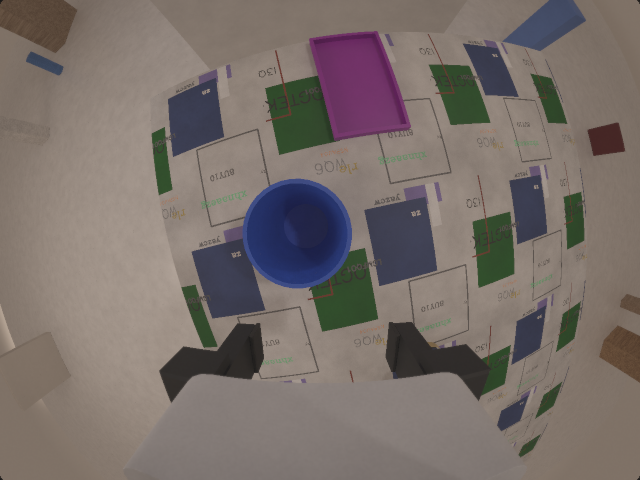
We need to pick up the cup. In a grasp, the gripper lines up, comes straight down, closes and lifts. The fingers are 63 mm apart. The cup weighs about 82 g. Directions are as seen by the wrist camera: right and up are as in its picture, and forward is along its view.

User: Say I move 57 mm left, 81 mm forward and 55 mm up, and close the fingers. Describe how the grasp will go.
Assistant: It's held firmly, and lifts cleanly.

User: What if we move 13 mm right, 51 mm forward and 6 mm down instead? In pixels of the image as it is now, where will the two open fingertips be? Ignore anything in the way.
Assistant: (296, 321) and (385, 319)

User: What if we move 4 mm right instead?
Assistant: (269, 341) and (394, 339)

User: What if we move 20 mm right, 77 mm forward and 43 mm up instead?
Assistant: (307, 250) and (387, 249)

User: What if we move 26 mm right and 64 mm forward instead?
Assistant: (316, 308) and (398, 305)

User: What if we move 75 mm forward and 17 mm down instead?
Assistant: (284, 324) and (361, 323)

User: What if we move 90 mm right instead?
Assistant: (433, 335) and (516, 320)

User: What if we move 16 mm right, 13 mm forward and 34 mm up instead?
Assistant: (295, 273) and (411, 271)
